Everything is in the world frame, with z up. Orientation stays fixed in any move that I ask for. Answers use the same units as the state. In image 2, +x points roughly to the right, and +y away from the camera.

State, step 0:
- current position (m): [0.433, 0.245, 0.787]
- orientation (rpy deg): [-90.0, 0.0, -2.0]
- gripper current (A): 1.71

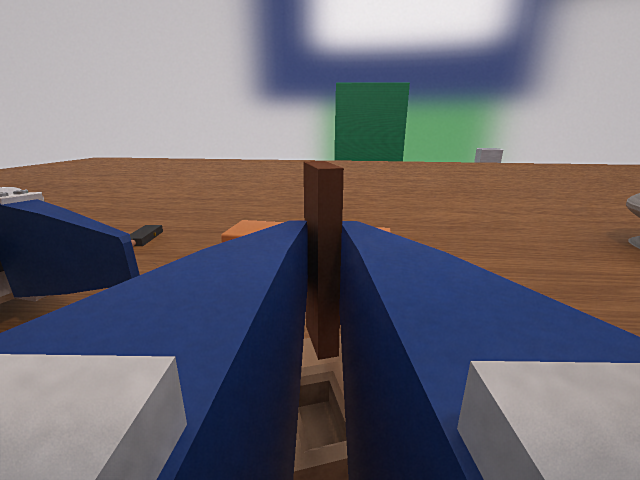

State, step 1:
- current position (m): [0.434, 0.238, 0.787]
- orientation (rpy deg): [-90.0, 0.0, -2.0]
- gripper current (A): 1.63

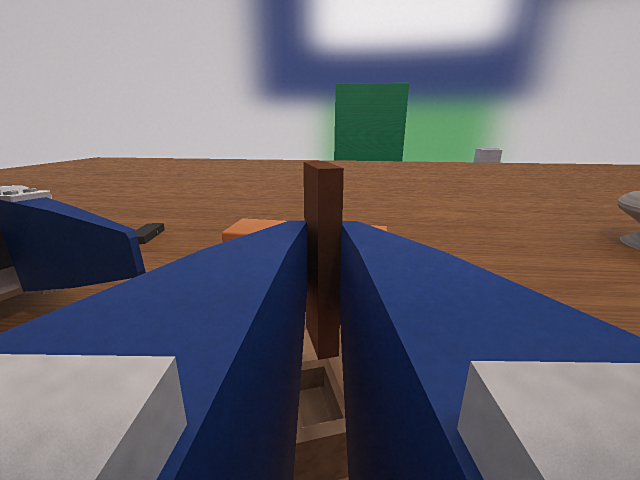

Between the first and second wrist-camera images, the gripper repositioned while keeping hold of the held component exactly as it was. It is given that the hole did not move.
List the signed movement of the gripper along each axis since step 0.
[0.001, -0.007, 0.000]
